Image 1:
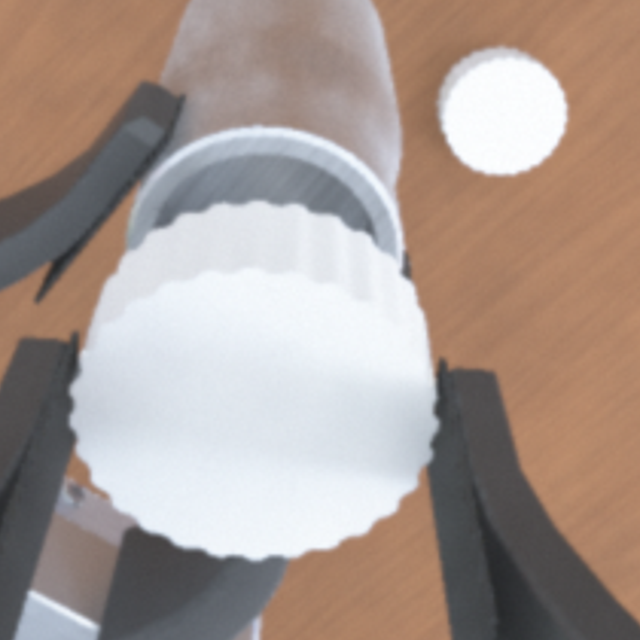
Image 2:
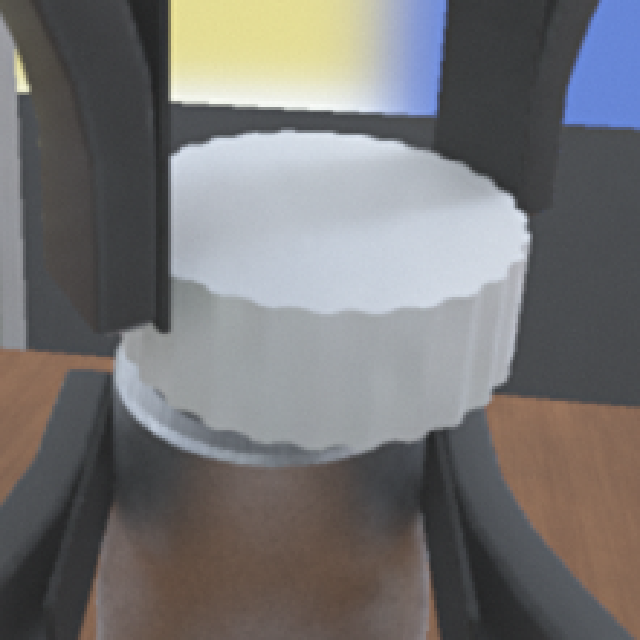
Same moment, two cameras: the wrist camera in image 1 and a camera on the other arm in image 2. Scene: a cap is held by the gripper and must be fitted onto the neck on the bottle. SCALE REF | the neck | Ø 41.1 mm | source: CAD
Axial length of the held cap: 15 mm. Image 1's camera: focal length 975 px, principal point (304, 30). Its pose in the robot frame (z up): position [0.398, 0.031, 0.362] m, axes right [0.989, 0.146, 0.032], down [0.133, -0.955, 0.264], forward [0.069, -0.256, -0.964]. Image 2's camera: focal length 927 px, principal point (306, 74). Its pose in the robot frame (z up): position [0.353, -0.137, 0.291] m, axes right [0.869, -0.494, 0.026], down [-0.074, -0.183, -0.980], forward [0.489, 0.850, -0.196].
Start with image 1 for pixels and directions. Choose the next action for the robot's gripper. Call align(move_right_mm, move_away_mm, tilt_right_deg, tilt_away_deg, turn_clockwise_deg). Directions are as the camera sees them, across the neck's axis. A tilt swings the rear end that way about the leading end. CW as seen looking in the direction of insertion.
align(-0.4, -8.4, 0, -1, 0)
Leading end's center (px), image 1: (259, 344)
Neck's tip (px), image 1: (264, 255)
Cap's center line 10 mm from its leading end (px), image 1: (255, 394)
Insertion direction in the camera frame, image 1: [0.01, -0.35, 0.94]
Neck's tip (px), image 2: (274, 352)
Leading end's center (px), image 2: (316, 317)
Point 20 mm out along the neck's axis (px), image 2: (280, 213)
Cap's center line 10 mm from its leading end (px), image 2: (321, 243)
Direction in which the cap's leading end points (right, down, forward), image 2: [-0.06, 0.95, 0.30]
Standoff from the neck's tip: 9.6 mm
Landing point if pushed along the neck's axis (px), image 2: (312, 385)
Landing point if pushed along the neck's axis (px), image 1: (263, 302)
